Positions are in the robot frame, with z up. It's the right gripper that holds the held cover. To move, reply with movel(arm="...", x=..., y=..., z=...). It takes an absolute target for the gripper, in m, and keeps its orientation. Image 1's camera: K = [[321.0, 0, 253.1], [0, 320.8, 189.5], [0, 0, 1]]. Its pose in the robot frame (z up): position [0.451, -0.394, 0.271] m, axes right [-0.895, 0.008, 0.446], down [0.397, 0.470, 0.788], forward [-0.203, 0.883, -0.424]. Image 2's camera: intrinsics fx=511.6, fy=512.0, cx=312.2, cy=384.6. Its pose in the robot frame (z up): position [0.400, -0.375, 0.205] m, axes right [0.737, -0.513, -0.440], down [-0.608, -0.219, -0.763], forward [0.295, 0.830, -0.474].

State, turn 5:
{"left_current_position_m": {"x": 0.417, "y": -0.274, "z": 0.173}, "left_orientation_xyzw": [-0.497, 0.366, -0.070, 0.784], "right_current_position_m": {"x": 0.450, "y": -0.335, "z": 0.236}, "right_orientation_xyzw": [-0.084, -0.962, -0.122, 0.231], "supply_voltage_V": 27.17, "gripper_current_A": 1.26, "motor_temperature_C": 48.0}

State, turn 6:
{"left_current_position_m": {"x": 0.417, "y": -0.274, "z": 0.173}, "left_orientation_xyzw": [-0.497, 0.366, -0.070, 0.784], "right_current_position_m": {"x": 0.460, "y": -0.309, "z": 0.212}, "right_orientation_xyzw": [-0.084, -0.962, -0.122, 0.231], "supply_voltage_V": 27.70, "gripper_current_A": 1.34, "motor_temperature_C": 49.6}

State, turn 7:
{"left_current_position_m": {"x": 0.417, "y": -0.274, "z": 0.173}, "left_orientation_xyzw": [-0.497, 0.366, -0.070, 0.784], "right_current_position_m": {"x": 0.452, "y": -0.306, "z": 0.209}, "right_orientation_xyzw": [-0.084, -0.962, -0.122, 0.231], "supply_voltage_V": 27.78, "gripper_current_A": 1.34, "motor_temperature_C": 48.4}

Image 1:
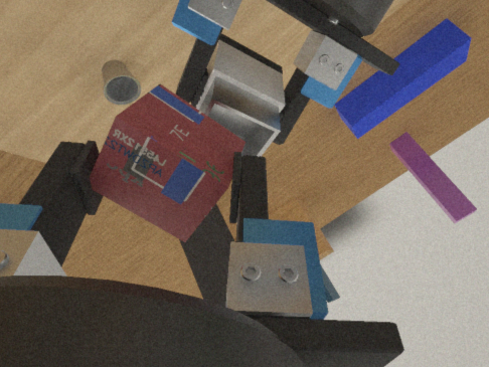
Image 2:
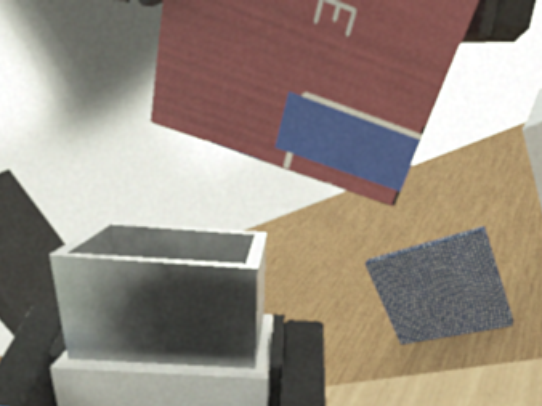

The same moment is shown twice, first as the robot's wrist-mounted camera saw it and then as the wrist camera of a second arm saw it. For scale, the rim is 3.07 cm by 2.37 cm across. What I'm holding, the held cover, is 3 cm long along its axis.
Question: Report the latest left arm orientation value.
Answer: [-0.497, 0.366, -0.070, 0.784]
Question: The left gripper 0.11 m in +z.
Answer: movel(arm="left", x=0.417, y=-0.274, z=0.283)
